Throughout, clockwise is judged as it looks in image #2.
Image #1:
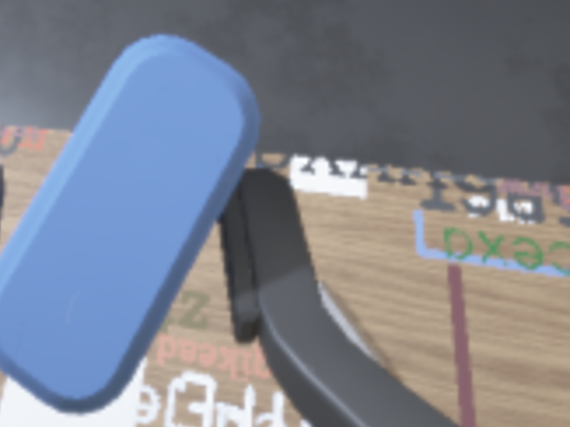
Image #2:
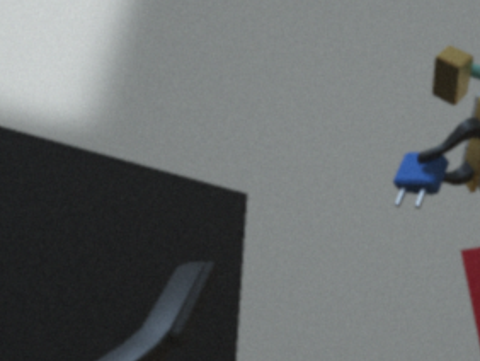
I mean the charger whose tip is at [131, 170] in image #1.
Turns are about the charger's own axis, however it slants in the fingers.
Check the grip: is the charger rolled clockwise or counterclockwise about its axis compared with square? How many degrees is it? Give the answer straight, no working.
Counterclockwise, 32 deg

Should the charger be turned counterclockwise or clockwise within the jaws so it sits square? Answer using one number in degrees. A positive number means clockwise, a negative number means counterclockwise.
32
